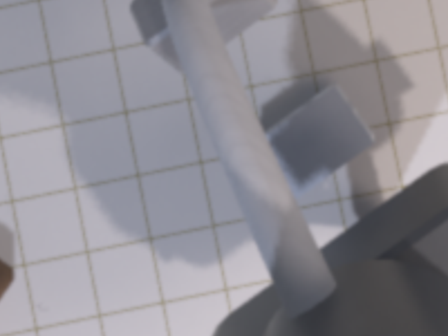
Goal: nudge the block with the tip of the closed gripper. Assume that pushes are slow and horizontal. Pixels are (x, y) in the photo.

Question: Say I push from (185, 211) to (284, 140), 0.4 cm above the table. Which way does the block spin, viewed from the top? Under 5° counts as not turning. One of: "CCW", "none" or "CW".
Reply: CW
